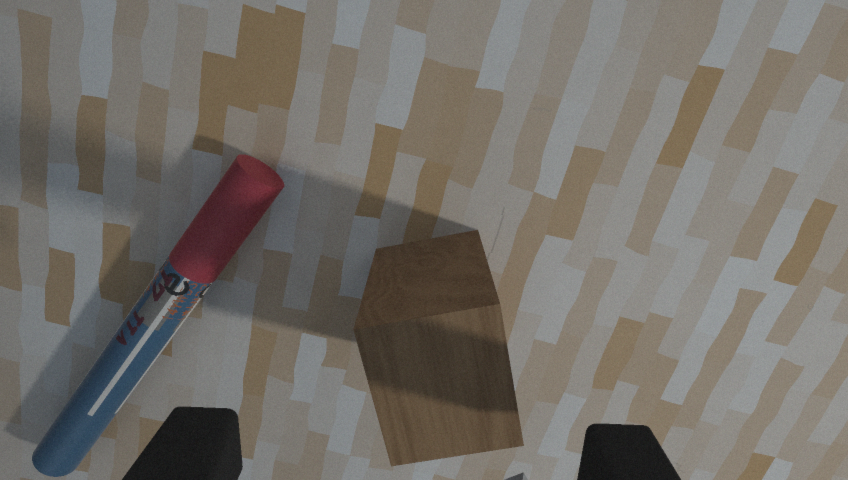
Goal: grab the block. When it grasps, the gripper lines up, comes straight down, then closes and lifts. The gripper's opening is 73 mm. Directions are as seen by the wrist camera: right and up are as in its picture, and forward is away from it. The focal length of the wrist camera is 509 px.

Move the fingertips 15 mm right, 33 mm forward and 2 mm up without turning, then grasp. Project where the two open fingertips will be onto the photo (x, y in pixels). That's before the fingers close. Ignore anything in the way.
(339, 388) and (599, 398)

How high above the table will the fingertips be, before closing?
40 mm

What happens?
It's held firmly, and lifts cleanly.

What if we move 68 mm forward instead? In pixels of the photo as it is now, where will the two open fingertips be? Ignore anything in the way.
(311, 362) and (520, 371)

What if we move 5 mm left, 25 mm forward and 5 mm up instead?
(256, 384) and (532, 395)

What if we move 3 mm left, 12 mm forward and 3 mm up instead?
(246, 407) and (553, 420)
